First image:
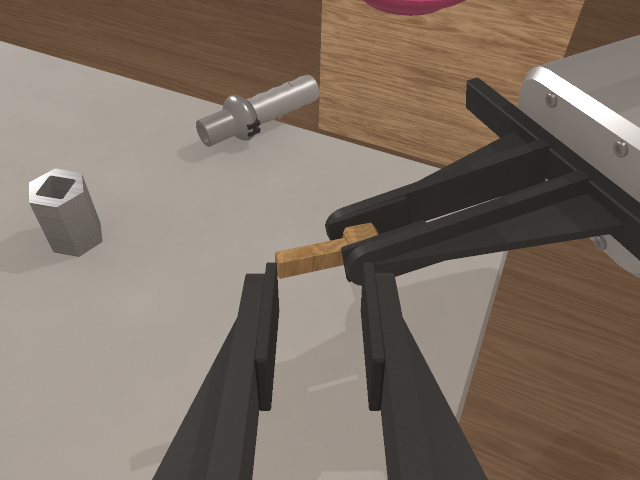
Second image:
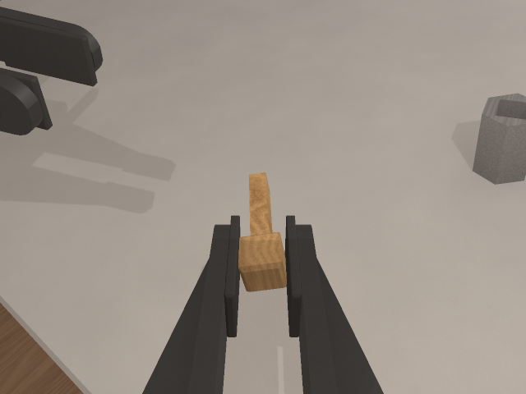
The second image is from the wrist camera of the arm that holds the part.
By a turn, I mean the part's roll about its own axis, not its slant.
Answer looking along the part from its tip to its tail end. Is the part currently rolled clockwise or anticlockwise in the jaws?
clockwise
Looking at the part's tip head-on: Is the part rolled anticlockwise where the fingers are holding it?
no
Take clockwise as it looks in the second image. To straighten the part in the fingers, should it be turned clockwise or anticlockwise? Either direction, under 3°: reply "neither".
clockwise
